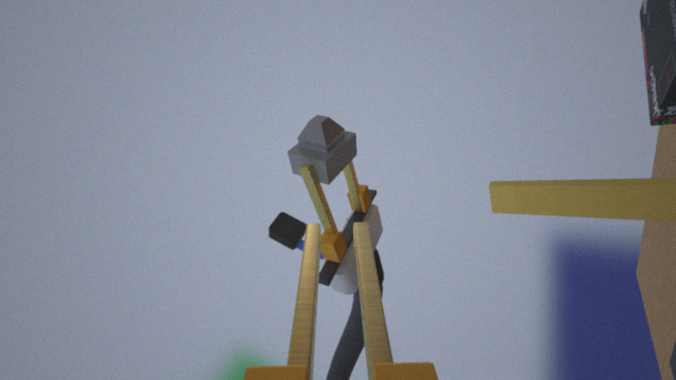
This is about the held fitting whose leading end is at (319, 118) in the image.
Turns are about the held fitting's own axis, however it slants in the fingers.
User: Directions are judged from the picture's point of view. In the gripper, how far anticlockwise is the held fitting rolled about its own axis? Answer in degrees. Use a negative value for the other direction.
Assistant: -6
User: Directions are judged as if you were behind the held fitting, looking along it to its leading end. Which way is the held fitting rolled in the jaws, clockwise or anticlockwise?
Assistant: anticlockwise
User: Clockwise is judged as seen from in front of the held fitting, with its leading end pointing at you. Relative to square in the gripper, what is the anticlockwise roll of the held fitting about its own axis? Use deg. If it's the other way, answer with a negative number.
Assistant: -6
